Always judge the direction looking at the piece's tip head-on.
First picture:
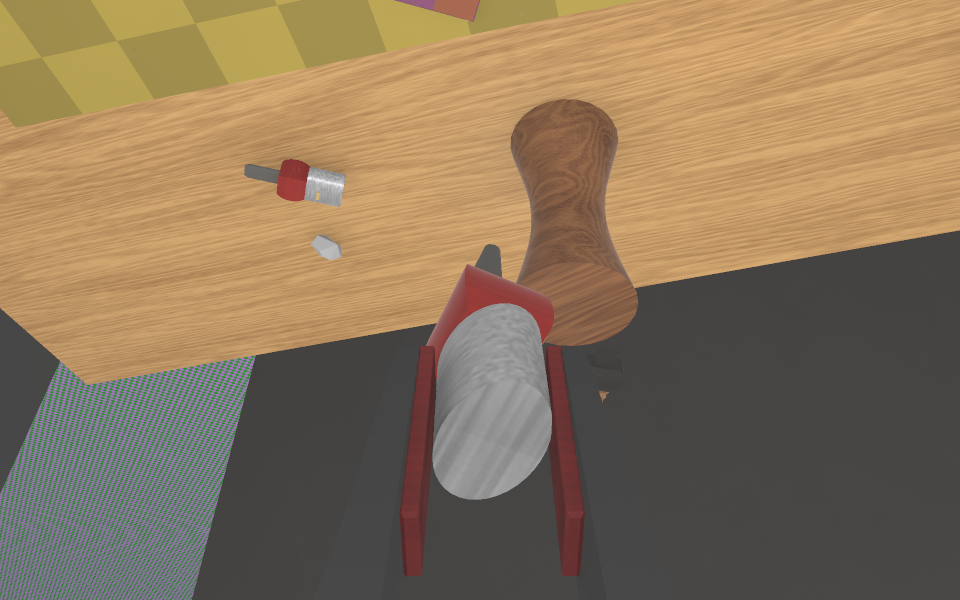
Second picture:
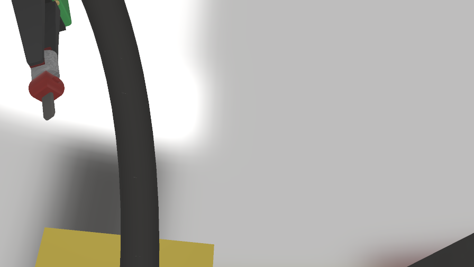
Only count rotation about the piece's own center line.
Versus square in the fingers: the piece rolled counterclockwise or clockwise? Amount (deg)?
25° counterclockwise
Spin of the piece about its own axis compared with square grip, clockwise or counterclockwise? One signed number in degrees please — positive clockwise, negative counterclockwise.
-25
